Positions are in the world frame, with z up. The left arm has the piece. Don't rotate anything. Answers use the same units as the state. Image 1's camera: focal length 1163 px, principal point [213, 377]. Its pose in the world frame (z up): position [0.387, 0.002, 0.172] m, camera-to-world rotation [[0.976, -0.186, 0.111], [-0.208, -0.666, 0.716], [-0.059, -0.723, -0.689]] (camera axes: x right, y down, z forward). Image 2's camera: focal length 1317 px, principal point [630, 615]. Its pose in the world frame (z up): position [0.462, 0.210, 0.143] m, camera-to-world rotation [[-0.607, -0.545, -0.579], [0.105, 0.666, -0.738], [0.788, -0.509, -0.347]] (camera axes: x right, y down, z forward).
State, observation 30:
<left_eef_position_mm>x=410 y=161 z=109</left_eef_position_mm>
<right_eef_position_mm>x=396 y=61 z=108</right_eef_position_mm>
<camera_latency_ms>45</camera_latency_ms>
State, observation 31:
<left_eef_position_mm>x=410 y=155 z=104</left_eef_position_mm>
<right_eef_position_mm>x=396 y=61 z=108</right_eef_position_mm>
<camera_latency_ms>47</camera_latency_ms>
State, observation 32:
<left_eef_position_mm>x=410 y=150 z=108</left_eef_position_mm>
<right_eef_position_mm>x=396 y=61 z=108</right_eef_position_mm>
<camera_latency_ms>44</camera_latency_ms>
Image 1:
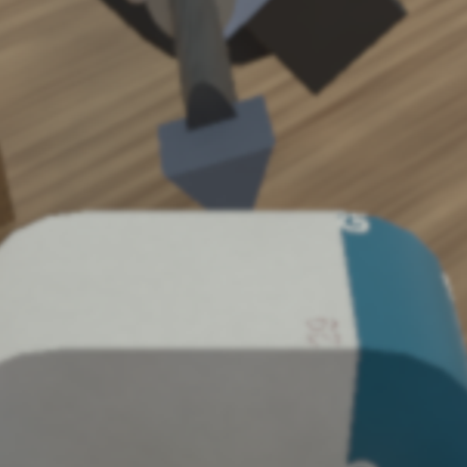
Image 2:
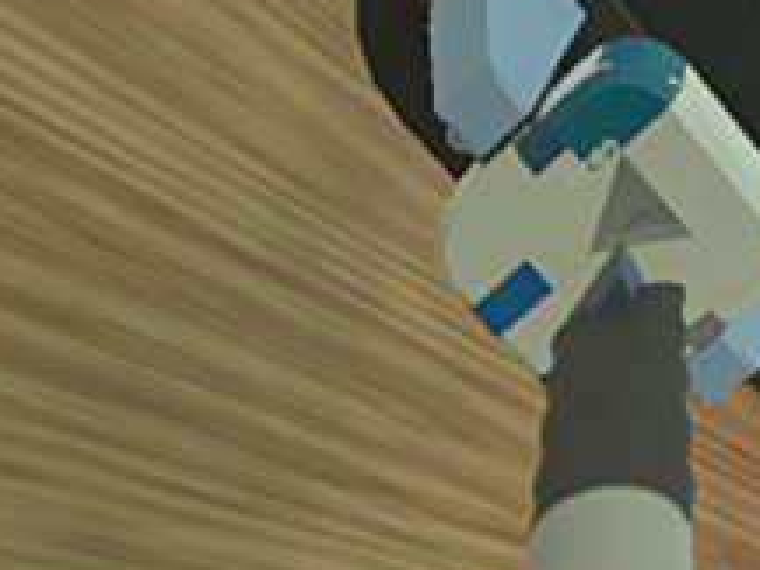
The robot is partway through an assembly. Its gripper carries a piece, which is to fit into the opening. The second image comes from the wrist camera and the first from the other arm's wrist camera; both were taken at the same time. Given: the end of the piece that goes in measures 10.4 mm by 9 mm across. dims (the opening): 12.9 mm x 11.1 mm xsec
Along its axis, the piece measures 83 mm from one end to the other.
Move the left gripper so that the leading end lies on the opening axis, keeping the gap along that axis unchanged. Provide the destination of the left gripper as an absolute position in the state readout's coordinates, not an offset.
x=410 y=150 z=108
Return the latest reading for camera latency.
44 ms
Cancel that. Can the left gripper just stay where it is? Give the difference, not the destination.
x=0 y=0 z=0
